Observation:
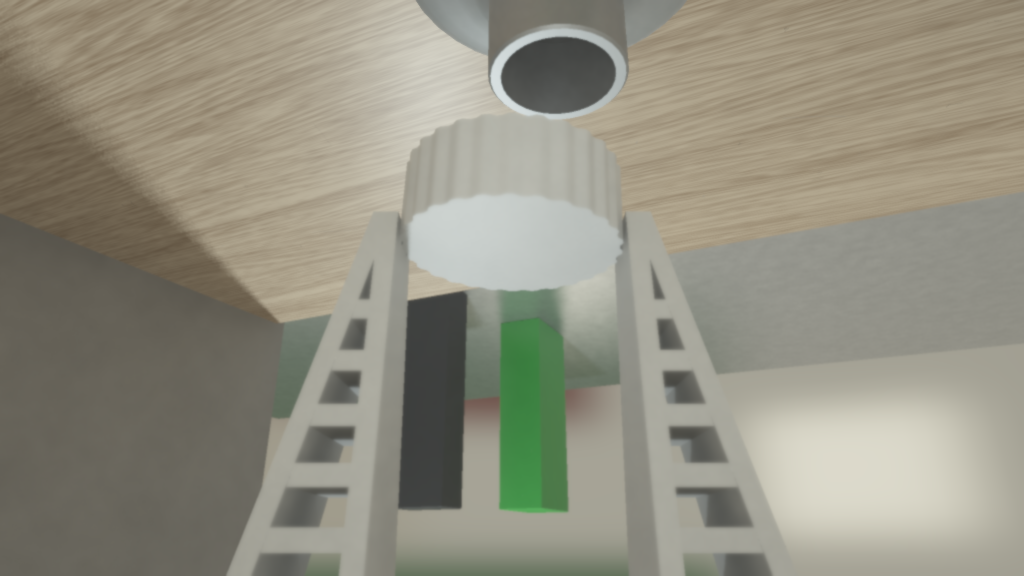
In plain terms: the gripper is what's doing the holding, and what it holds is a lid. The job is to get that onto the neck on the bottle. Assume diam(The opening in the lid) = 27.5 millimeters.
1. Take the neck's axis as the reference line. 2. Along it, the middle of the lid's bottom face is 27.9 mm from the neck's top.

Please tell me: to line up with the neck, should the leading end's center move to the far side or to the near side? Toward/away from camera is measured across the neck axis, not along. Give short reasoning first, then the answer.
Leading end at (513, 178), neck at (558, 78)
Gap along the axis ≈ 27.9 mm
Pushed straight on, it lands at (513, 35)
Its miss has a component of 44.0 px to the near side
Scale that way ≈ 3.94 px/mm
Offset = 44.0 / 3.94 = 11.2 mm
Answer: far side
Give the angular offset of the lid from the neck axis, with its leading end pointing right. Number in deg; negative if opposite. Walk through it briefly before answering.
Leading end at (513, 178)
10 mm back along its center line: (511, 237)
If it were straight, that would be at (513, 237)
The difference has a component of 1.9 px left
At about 6.76 px/mm, that's 1.9 / 6.76 = 0.3 mm
Its tail end leans asin(0.3 / 10) = 2° that way, so its leading end points right
Answer: 2
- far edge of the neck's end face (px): (556, 119)
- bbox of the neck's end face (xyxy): [490, 28, 625, 119]
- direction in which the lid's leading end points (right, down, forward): [0.03, -0.93, 0.37]
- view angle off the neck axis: 51 deg
